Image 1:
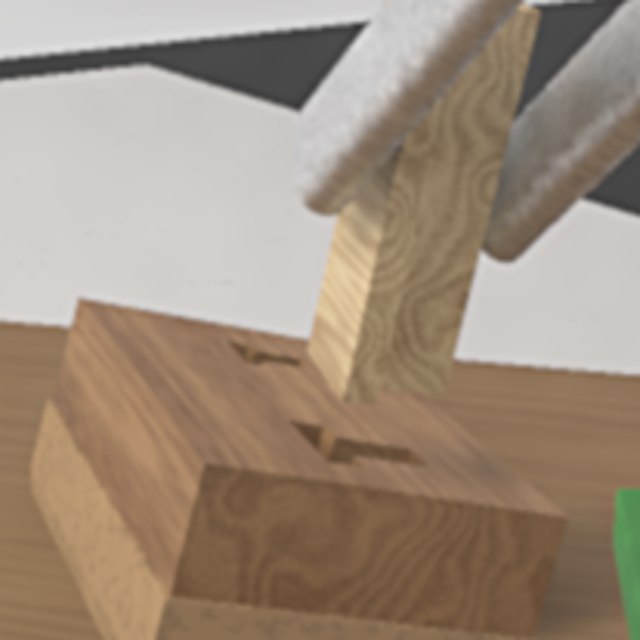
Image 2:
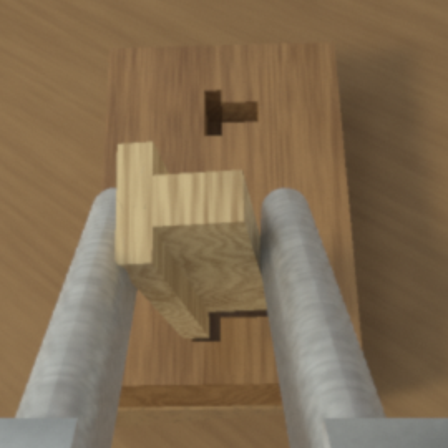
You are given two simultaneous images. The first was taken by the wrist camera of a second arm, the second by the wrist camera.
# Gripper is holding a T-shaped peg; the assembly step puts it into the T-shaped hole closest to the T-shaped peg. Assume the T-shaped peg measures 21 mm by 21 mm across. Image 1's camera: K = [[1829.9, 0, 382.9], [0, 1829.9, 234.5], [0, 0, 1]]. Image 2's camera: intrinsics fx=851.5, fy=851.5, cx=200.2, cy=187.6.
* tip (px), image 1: [380, 379]
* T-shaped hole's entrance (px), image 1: [364, 449]
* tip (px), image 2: [226, 292]
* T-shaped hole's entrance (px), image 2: [235, 298]
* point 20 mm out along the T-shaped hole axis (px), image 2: [234, 269]
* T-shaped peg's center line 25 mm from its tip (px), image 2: [213, 266]
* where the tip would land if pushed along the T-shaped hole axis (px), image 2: [227, 311]
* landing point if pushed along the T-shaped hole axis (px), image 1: [360, 454]

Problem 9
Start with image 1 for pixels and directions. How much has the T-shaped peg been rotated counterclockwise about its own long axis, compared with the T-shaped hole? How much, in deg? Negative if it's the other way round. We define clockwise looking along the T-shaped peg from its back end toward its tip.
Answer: 0

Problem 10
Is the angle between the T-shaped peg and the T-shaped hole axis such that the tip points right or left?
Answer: right

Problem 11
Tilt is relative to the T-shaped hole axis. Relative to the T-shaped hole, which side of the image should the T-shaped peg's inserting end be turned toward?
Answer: Left

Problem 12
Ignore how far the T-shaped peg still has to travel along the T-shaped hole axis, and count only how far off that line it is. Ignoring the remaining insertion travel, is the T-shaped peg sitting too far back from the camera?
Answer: No.

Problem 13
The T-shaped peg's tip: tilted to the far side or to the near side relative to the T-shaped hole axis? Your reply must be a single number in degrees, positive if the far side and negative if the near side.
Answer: 9

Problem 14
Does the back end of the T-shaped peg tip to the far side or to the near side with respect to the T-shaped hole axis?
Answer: near side

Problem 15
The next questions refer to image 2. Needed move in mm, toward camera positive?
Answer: -3.3 mm

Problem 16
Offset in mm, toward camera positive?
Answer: 3.3 mm
